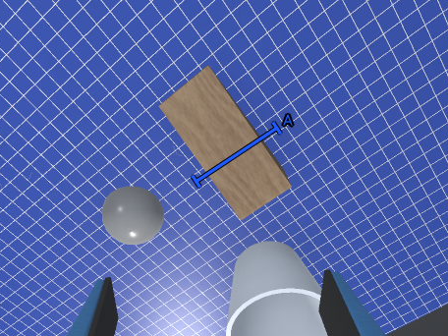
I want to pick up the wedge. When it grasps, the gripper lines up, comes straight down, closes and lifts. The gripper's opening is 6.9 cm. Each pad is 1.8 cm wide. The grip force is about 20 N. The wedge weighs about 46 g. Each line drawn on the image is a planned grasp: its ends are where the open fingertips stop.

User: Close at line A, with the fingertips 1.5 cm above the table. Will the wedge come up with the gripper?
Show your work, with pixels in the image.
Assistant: Open fingertips: (196, 181) and (276, 128)
Way in: clear.
The fingers overlap it by 1.0 cm from their tips.
Width at the pads: 4.3 cm
Once gripped, the pads press on it head-on.
Weight: about 46 g
Center of mass: (235, 157), 0.2 cm horizontally from the middle of where it's gripped
The pads can hold that.
Answer: Yes
